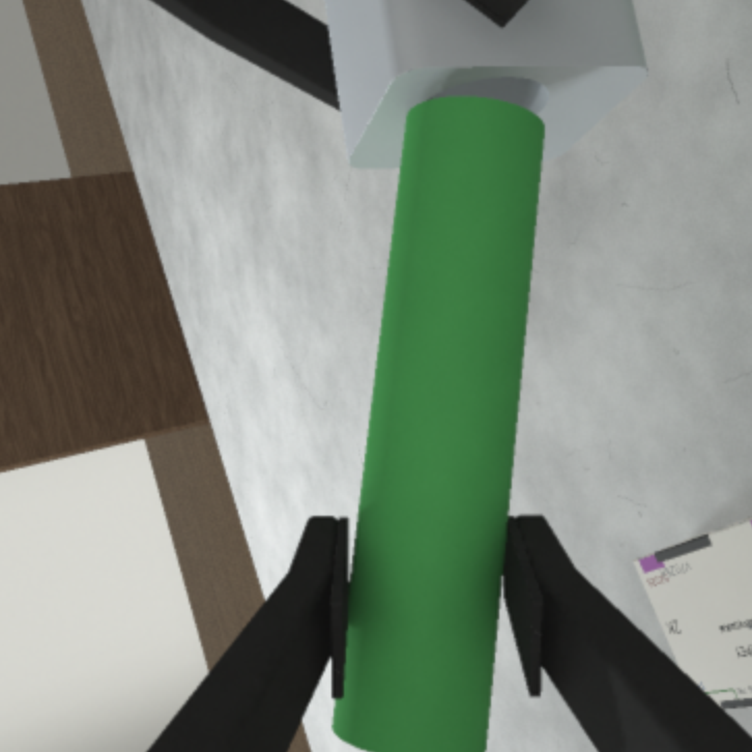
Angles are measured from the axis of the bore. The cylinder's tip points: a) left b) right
b
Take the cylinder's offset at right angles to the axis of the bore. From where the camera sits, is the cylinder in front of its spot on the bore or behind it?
in front
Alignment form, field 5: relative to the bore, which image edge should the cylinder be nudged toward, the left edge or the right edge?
Right edge
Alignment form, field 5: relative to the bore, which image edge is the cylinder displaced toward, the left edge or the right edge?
Left edge
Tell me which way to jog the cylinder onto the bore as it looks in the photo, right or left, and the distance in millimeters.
Right, 1.9 millimeters
